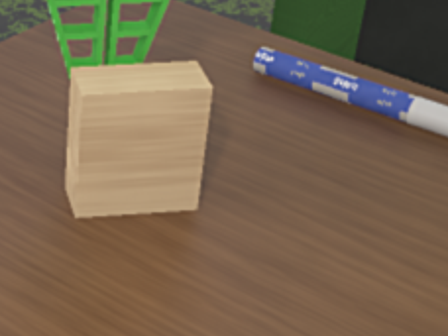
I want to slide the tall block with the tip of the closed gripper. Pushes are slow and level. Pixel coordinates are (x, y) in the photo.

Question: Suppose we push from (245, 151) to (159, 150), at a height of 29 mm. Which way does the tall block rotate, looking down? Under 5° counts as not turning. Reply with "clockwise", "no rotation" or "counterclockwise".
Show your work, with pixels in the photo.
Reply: In the photo, it goes mostly left.
The center of mass is at (135, 140). Projected to the push's height, it's at (134, 151).
The push's line passes through the center of mass.
Pushing left, through the center of mass, slides it with almost no turn.
Answer: no rotation
